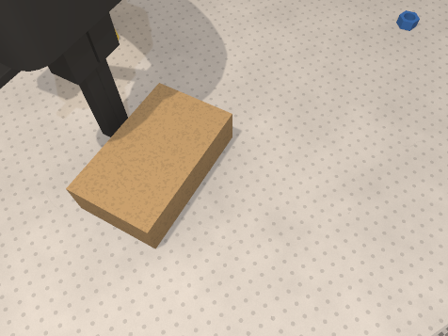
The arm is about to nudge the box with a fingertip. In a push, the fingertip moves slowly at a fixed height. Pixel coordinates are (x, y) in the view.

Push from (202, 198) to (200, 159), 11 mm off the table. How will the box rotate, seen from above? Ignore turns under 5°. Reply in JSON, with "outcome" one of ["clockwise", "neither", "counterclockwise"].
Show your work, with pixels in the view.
In the view, it goes mostly up.
The center of mass is at (157, 160).
The push's line passes right of the center of mass.
Pushing up, right of the center of mass, turns it counterclockwise.
Answer: {"outcome": "counterclockwise"}
